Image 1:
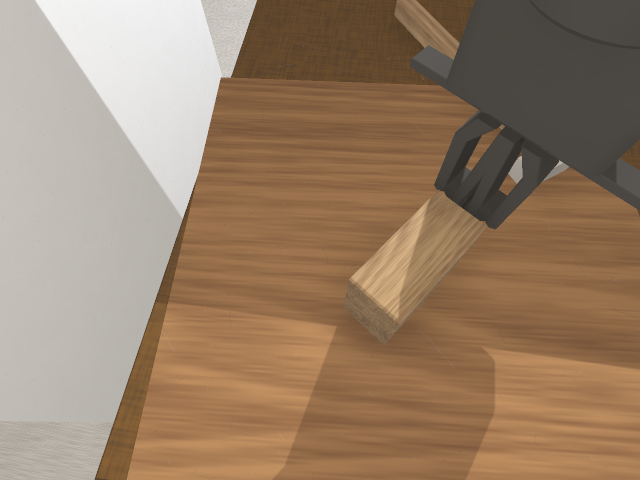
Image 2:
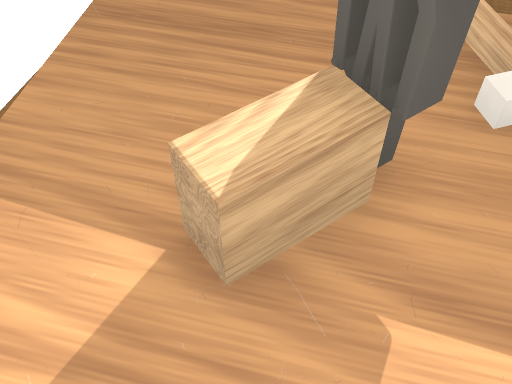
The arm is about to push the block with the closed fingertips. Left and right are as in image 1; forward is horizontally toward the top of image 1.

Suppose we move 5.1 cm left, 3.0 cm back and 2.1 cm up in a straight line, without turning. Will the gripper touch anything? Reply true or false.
true
